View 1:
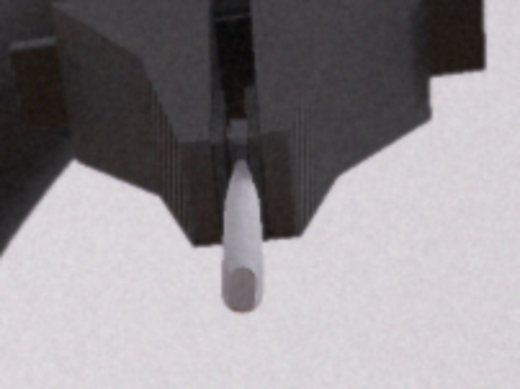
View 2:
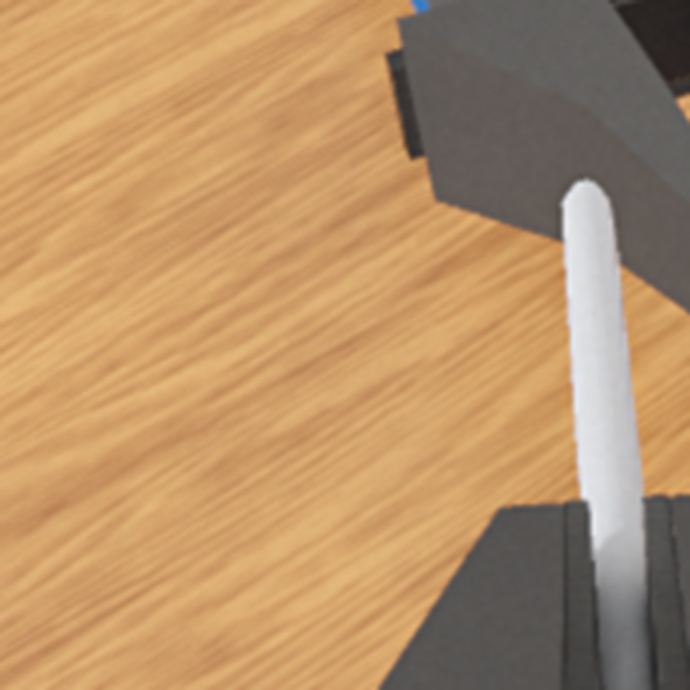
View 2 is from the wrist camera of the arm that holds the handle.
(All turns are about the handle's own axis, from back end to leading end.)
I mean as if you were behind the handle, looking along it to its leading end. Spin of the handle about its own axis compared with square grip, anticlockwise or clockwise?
Anticlockwise
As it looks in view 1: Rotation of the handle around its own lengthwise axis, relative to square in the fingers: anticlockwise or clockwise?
Clockwise
